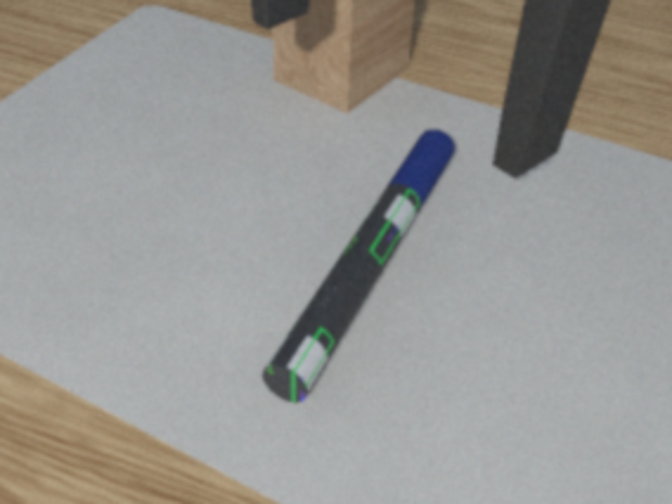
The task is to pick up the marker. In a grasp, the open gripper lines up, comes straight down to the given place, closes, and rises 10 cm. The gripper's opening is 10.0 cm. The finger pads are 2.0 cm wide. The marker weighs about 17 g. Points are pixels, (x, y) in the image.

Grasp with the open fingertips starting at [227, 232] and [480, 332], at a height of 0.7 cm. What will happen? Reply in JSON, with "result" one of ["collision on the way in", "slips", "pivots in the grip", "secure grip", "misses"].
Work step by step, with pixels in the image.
Way in: clear.
The fingers overlap it by 0.9 cm from their tips.
Width at the pads: 1.5 cm
Once gripped, the pads press on it head-on.
Weight: about 17 g
Center of mass: [371, 247], 1.8 cm horizontally from the middle of where it's gripped
The pads can hold that.
Answer: {"result": "secure grip"}
